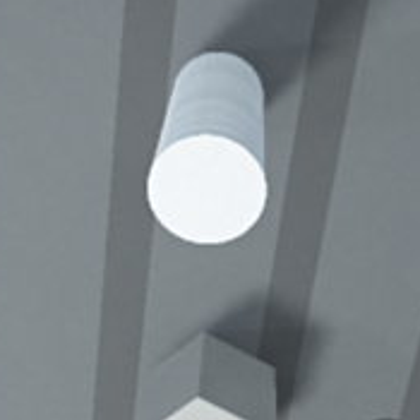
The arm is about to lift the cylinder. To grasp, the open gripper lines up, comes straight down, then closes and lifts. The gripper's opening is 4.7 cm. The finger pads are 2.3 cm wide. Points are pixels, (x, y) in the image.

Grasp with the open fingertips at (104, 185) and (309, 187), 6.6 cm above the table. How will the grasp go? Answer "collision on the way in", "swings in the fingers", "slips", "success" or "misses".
success
